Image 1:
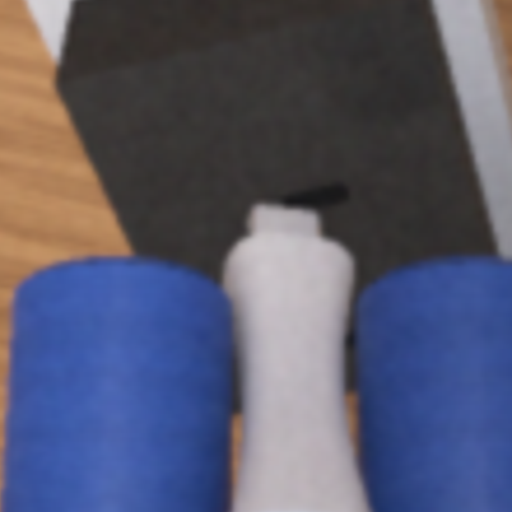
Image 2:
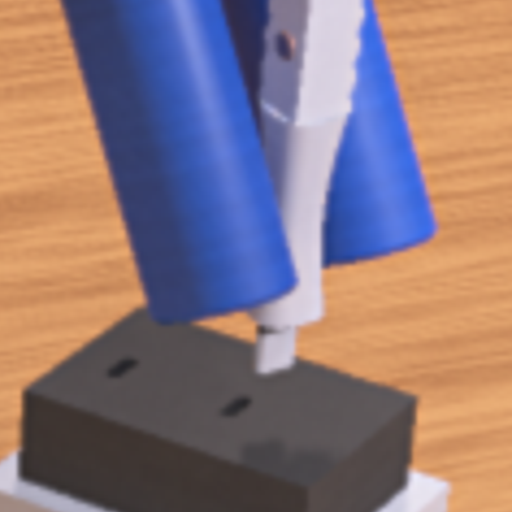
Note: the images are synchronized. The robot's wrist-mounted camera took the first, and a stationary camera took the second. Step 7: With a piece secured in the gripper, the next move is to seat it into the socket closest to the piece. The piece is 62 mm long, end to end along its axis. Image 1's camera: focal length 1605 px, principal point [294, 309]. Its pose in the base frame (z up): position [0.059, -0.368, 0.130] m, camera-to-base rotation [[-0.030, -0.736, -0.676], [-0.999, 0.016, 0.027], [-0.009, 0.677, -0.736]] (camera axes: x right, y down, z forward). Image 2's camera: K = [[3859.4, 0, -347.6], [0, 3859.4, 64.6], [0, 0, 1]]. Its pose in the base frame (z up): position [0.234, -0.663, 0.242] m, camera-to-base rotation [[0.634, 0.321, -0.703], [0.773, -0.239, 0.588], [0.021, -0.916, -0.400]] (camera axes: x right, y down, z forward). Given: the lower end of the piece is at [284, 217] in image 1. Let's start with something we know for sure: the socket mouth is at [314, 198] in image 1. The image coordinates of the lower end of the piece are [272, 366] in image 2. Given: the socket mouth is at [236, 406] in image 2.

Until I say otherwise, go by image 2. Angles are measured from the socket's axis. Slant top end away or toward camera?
away
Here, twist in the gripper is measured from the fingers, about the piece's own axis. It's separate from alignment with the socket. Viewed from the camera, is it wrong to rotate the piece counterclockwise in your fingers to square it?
No
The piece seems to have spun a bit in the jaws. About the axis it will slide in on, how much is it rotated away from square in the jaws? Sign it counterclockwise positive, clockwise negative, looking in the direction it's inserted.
-10°
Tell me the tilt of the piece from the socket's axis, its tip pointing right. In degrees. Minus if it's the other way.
-1
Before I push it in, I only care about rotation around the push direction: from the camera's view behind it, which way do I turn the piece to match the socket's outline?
Counterclockwise
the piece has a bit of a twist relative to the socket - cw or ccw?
cw
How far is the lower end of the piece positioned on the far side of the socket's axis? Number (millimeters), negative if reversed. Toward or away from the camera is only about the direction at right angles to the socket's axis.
-0.3
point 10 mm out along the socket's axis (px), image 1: [314, 286]
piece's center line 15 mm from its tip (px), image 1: [290, 352]
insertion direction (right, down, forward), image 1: [0.01, -0.68, 0.74]
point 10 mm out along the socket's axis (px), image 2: [243, 327]
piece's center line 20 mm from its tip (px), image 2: [291, 211]
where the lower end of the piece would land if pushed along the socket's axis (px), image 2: [268, 411]
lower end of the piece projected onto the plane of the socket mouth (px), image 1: [285, 169]
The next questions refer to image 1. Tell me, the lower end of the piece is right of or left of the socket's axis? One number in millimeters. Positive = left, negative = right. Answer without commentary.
2.2
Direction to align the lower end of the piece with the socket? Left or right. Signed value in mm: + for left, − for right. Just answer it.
-2.2
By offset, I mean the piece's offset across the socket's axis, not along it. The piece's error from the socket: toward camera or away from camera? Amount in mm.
Toward camera, 2.8 mm.
